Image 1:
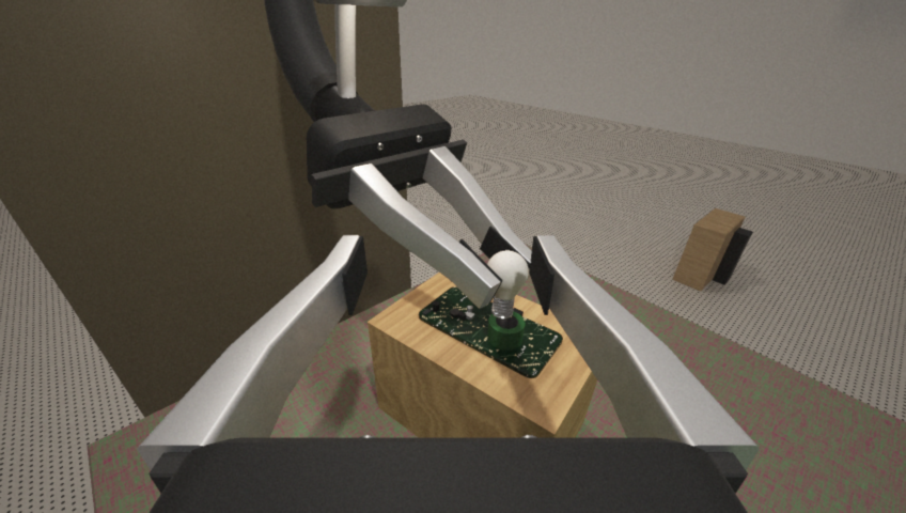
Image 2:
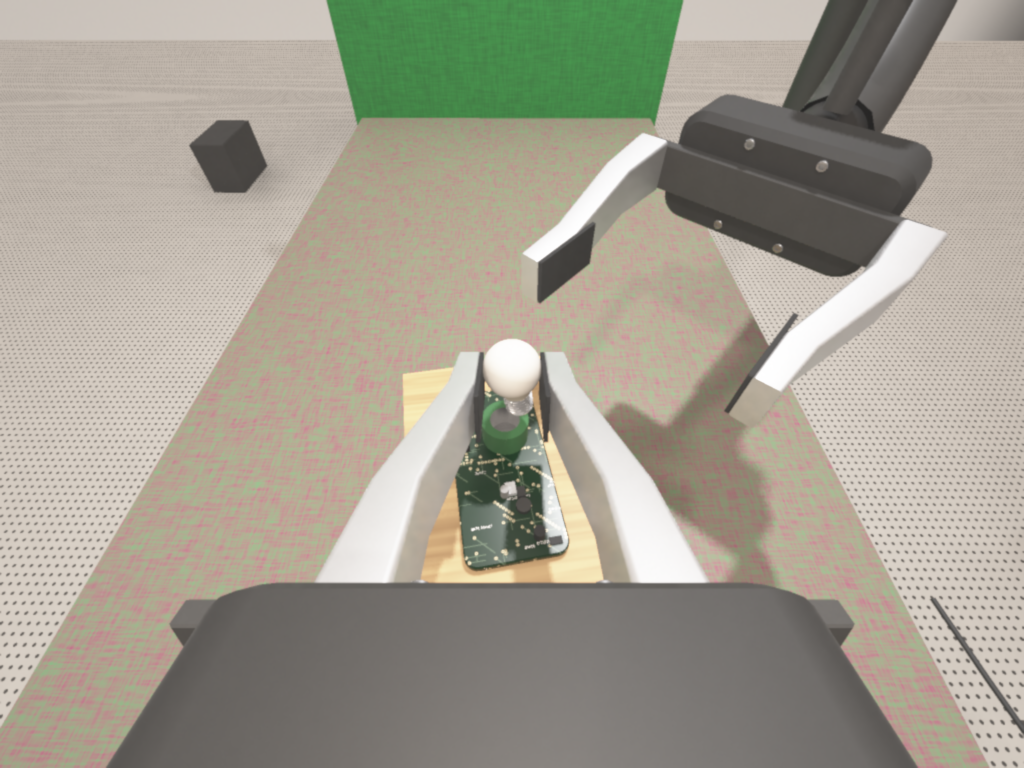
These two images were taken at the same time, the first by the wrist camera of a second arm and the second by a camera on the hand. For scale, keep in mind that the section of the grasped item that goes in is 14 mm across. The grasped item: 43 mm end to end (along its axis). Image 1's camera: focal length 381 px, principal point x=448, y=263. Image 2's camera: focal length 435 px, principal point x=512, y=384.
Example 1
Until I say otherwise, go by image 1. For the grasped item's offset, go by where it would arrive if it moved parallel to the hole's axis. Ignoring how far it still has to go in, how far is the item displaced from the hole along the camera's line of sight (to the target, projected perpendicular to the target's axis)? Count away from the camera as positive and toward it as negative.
-6 mm
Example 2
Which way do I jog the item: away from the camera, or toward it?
away
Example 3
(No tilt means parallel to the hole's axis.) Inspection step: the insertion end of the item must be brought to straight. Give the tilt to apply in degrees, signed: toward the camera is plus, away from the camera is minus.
-9°
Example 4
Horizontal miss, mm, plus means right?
-4 mm
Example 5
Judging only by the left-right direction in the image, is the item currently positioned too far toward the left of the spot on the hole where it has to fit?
Yes
